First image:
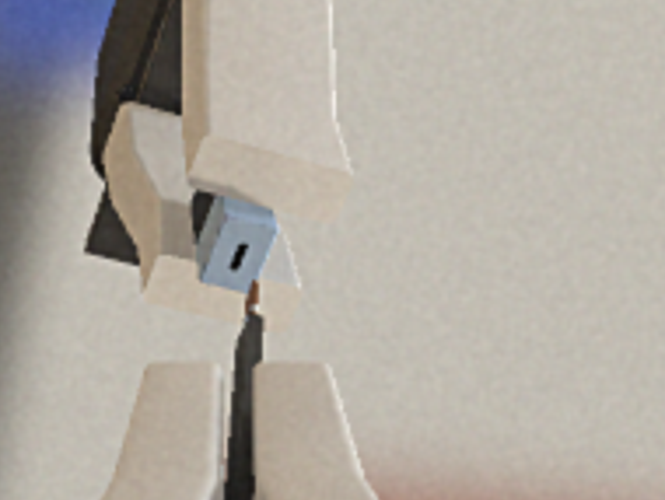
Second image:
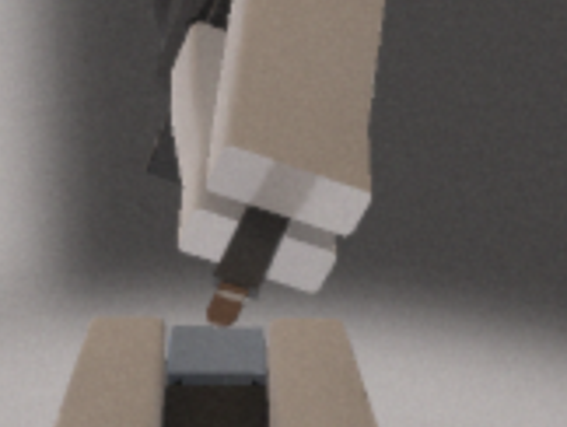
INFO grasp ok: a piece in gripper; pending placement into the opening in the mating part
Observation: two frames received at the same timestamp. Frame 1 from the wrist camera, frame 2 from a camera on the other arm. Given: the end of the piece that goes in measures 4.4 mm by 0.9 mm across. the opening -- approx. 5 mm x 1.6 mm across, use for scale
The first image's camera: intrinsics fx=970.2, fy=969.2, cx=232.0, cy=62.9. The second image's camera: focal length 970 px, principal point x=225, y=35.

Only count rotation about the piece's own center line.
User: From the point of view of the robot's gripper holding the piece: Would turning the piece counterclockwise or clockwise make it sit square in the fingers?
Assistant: counterclockwise

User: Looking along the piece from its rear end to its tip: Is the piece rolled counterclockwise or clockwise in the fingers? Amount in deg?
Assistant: 16° clockwise
